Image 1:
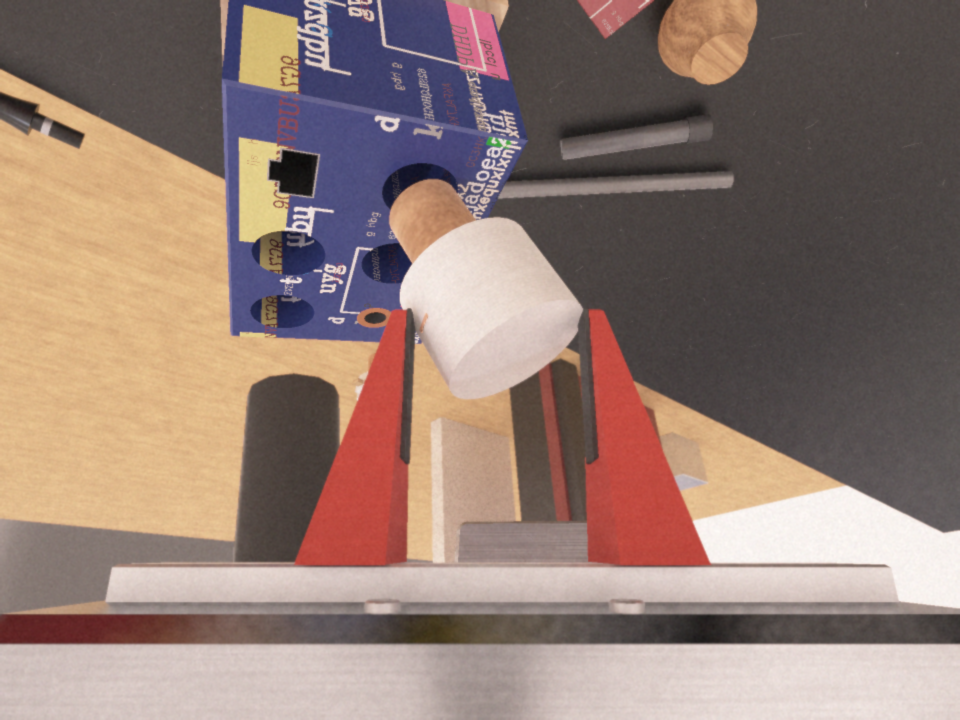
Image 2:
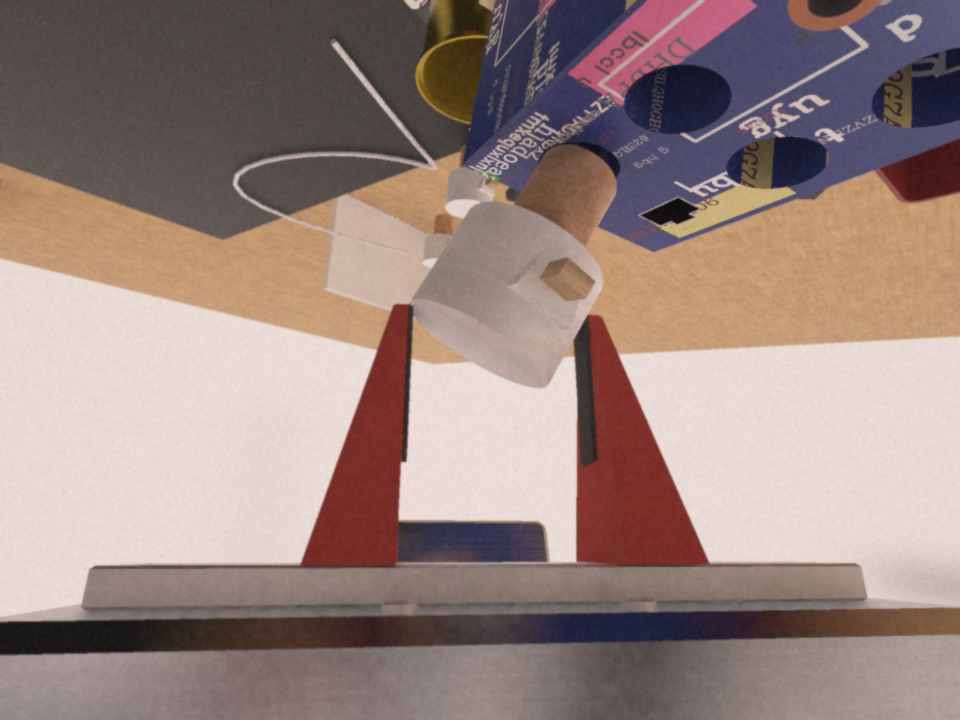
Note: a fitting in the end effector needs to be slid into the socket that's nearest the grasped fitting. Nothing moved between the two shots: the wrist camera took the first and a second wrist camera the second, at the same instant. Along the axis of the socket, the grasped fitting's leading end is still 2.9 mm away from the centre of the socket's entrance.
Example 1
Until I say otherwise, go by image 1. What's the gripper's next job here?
Tilt the fitting's back end 20 degrees to the left, pivoting on its leading end. Move the fitting 2.0 mm nearer to the camera. Then slide it straight in.
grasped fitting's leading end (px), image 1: [422, 208]
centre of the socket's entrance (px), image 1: [420, 192]
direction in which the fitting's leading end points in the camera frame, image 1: [-0.48, -0.78, 0.41]
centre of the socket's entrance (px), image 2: [578, 166]
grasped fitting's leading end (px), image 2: [580, 174]
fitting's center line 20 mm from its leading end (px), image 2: [535, 249]
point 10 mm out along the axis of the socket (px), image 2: [572, 208]
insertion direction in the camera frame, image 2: [0.17, -0.96, 0.21]
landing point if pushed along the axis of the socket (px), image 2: [582, 161]
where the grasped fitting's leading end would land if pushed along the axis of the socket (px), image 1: [420, 199]
